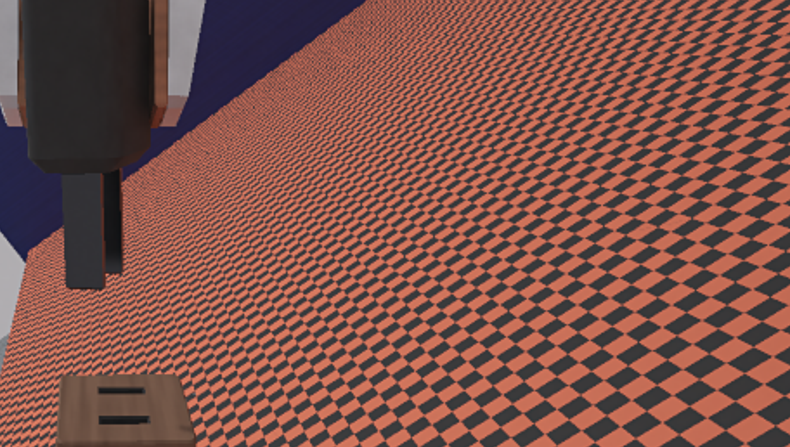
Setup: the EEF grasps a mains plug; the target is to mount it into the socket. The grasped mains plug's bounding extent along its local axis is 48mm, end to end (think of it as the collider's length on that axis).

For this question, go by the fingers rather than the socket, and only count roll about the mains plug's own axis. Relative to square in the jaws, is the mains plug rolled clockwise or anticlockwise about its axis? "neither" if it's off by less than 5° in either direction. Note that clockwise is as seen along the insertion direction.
Clockwise

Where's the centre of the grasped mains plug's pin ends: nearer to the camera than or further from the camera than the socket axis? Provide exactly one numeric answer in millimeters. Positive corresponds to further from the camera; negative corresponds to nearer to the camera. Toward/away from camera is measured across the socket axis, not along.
9

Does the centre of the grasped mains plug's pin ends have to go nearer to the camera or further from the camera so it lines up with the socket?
Nearer

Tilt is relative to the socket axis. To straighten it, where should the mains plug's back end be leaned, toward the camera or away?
It should be leaned toward the camera.

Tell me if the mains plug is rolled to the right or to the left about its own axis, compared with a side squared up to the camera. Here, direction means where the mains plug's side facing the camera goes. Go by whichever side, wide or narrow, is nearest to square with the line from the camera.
Left

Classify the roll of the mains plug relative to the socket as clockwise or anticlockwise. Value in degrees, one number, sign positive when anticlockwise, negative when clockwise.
-16
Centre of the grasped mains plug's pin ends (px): (95, 281)
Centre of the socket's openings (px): (122, 404)
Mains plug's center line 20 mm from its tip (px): (92, 160)
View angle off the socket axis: 68°
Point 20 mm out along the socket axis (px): (123, 287)
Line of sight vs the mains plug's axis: 78°
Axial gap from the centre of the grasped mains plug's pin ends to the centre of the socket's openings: 19 mm
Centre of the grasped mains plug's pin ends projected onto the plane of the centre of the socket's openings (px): (96, 385)
